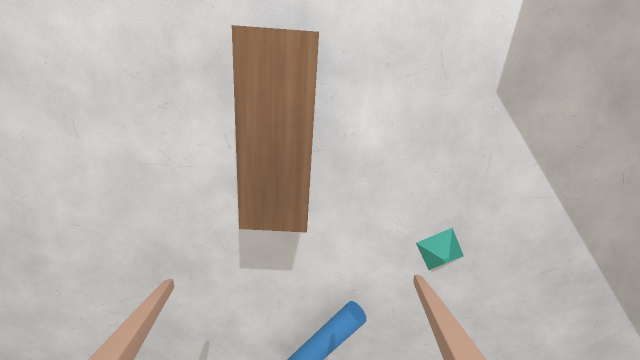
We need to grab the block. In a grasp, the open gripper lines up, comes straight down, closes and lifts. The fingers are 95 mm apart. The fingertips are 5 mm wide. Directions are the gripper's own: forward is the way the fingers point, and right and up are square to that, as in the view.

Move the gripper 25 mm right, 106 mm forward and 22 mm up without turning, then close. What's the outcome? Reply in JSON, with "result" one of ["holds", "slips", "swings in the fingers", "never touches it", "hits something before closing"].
{"result": "hits something before closing"}

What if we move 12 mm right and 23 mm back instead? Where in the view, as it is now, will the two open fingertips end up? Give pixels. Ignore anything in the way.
(180, 330) and (469, 324)

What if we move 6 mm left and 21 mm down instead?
(169, 322) and (394, 317)

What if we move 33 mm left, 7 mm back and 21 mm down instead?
(94, 339) and (332, 335)

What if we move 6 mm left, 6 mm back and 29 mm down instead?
(167, 347) and (396, 343)
